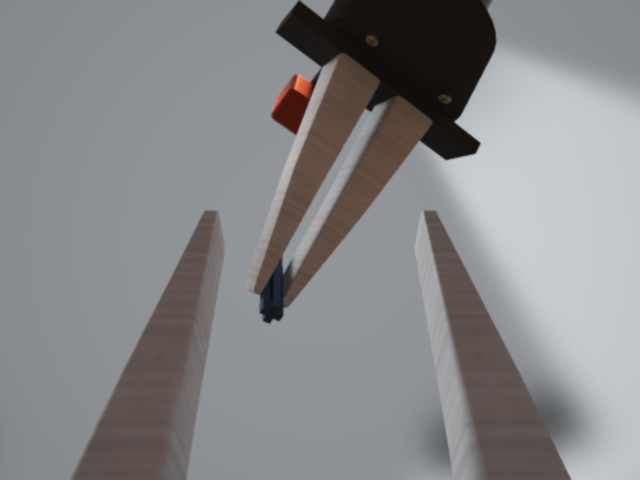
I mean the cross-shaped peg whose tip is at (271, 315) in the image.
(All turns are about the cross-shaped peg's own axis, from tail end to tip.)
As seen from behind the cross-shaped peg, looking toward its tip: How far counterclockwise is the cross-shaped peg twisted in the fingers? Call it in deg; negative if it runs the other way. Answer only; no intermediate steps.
-5

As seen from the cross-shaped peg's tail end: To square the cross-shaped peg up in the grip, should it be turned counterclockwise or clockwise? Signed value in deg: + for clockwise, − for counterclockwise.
-5
